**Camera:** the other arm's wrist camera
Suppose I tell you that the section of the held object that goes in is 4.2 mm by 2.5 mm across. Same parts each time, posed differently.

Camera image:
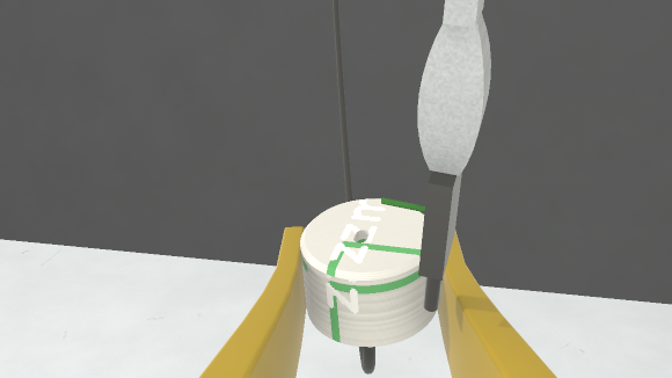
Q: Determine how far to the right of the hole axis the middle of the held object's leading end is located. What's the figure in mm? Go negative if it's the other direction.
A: 12
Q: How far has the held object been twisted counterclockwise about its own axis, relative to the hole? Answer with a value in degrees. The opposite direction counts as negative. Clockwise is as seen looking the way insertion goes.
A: 0
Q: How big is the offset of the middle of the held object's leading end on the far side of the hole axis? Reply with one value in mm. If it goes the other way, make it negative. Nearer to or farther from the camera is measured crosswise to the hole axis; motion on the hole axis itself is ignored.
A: -22
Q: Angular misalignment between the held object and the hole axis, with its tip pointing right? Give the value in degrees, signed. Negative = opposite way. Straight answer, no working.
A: -7

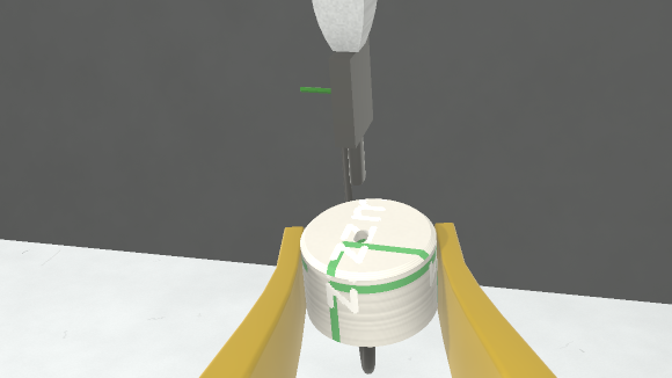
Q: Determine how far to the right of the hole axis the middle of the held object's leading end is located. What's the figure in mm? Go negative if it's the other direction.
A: 0
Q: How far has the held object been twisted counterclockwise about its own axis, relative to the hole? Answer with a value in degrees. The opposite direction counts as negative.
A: 0
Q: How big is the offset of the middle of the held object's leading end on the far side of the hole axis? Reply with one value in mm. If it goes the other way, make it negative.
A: -2
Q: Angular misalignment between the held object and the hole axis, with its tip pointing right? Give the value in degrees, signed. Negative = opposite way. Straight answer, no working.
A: 0

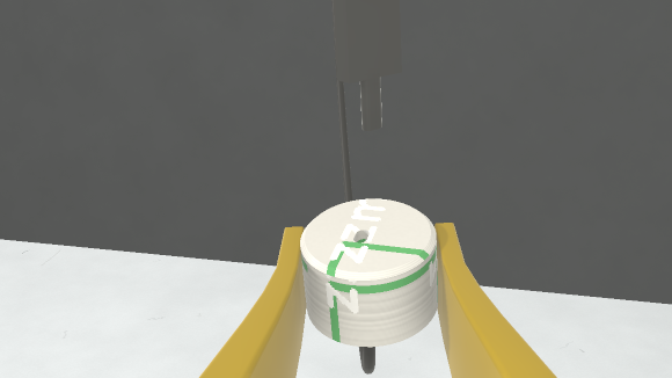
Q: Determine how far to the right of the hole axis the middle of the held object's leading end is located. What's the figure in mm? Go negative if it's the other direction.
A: 3
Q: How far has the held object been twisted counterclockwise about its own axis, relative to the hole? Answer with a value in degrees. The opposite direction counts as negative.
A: -37
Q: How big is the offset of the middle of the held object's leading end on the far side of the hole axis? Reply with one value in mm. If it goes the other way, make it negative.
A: 1
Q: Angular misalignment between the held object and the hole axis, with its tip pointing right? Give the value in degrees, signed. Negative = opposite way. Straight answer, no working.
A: -1

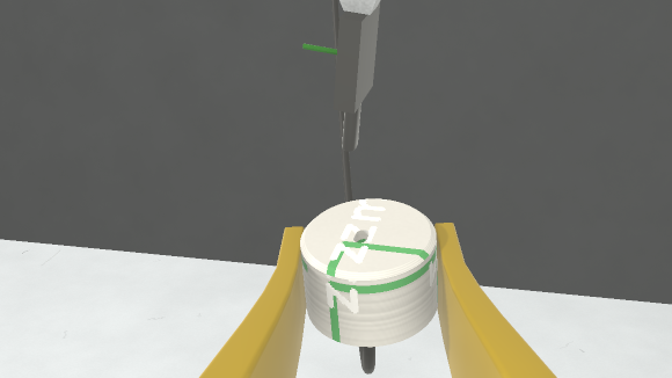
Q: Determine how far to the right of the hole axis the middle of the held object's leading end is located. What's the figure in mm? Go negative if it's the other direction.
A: -1
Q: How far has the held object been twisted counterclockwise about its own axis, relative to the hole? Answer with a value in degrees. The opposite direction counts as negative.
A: 0
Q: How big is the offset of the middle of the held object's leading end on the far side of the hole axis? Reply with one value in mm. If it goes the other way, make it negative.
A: -3
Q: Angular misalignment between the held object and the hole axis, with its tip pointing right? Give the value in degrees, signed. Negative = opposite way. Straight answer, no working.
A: -8

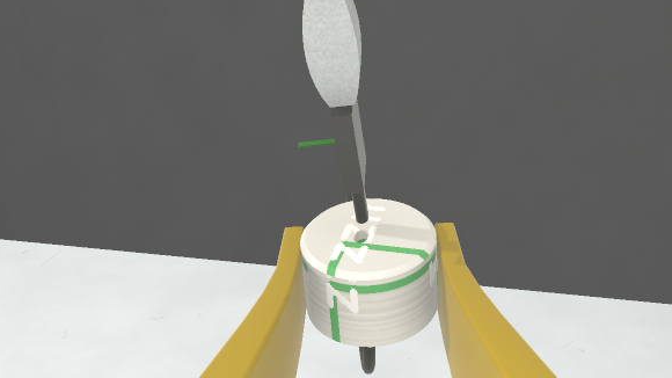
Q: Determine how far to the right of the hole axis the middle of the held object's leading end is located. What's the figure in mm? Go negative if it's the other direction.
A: 0
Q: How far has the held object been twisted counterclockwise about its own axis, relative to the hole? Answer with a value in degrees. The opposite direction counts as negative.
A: 13
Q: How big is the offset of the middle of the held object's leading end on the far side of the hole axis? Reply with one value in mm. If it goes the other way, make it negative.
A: 3
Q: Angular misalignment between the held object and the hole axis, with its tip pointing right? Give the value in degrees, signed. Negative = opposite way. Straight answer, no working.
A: 4

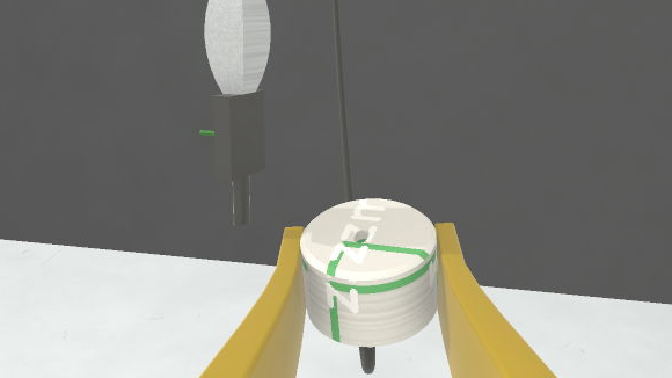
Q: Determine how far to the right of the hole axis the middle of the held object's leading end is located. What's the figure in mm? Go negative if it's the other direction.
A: -23
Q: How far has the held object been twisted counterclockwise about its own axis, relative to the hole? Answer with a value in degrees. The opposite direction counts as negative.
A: -9
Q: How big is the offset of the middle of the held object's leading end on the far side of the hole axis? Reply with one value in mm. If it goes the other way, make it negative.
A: 9
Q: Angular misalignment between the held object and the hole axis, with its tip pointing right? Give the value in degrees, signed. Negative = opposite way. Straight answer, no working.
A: -5

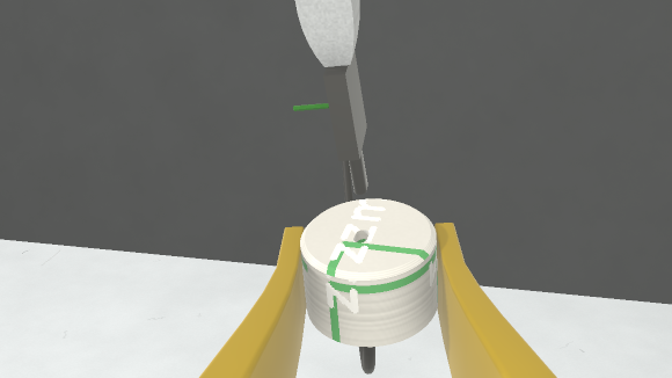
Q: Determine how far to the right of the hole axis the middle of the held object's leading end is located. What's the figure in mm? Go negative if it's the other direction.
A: 1
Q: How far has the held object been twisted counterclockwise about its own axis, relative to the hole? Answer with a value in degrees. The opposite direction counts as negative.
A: 9
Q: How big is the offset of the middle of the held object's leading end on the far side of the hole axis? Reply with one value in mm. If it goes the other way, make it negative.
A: -2
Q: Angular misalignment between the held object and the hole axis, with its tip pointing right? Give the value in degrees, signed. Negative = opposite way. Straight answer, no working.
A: 5

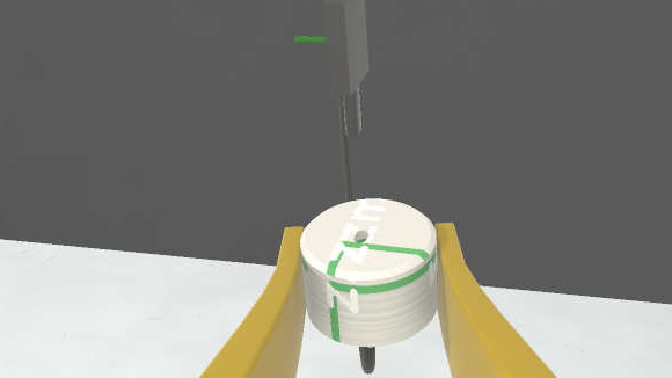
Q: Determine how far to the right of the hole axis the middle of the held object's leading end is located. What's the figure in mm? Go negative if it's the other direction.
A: 0
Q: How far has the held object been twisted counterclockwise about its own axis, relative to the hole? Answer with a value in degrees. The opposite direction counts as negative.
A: 0
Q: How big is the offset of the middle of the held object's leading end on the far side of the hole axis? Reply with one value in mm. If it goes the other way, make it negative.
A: 0
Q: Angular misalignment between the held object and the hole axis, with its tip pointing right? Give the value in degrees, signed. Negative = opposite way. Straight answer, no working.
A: 0
